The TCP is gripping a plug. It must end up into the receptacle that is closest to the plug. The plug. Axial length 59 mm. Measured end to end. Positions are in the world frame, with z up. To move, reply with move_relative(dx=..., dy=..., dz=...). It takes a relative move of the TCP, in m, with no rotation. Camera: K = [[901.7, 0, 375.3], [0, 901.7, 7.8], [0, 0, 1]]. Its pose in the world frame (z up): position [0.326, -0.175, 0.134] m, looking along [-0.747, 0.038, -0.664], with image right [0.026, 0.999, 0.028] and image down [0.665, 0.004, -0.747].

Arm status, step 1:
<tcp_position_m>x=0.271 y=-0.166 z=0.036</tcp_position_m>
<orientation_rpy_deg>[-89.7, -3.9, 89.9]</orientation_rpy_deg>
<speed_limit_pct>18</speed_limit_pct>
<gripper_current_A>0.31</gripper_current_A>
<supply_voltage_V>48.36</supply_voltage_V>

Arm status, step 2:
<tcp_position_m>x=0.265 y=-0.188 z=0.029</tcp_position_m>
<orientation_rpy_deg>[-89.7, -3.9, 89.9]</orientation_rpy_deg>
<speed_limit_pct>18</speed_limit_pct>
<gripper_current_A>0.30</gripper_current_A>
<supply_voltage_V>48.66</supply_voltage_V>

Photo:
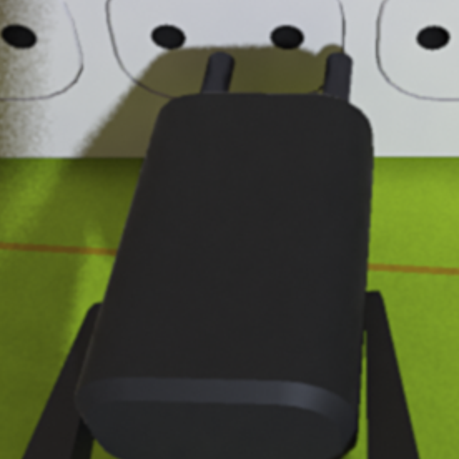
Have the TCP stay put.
move_relative(dx=0.000, dy=0.000, dz=0.000)
